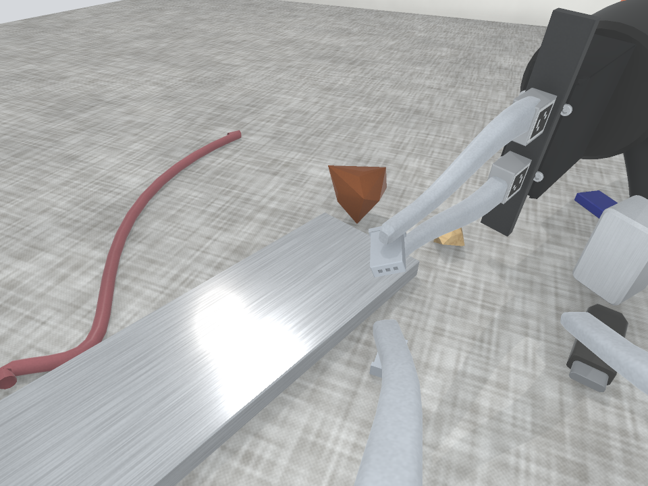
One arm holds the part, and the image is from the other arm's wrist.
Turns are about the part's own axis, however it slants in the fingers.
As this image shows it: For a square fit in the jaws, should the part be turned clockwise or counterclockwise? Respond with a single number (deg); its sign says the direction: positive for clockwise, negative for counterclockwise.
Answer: +21.8

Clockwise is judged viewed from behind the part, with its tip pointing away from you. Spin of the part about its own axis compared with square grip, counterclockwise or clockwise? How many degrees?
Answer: clockwise, 21.8°

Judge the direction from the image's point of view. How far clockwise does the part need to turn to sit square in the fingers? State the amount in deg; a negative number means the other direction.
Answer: +21.8

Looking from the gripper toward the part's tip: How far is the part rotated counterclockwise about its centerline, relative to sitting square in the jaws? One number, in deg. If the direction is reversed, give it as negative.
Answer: -21.8

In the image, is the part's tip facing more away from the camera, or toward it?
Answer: toward
